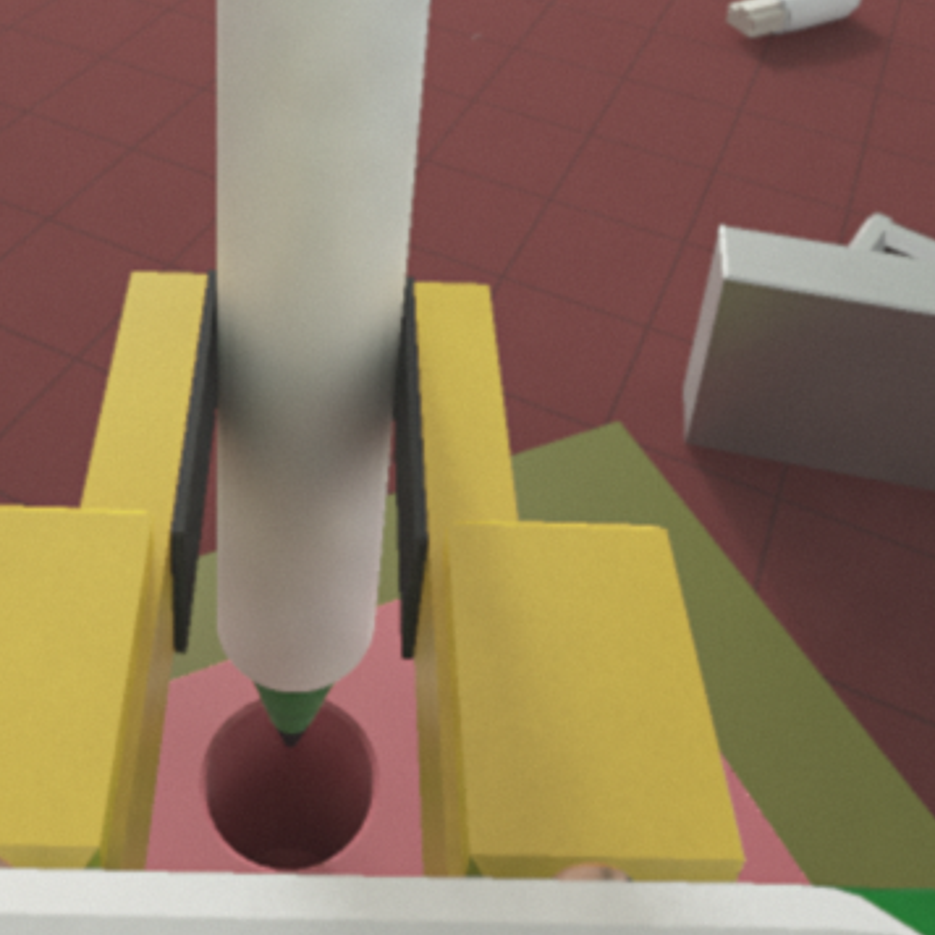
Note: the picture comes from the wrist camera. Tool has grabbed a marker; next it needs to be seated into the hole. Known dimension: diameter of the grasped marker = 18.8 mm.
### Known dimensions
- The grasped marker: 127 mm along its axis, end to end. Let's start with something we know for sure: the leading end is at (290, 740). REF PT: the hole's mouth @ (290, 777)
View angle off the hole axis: 31°

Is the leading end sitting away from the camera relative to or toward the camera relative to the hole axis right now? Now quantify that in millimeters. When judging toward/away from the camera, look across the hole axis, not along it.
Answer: Away, 4.0 mm
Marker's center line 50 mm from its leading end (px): (303, 462)
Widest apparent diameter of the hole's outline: 171 px
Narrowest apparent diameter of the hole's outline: 167 px
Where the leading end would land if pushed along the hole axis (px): (290, 746)
